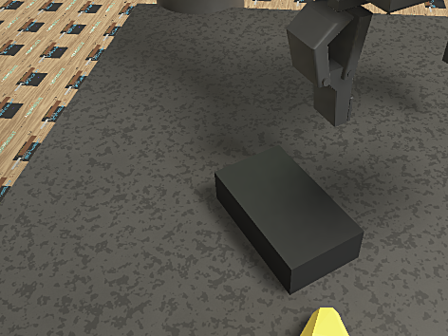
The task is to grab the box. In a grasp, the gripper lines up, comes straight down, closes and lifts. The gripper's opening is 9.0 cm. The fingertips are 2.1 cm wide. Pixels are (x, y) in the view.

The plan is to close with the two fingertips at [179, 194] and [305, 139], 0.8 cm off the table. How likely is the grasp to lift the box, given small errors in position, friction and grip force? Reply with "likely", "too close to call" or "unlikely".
too close to call
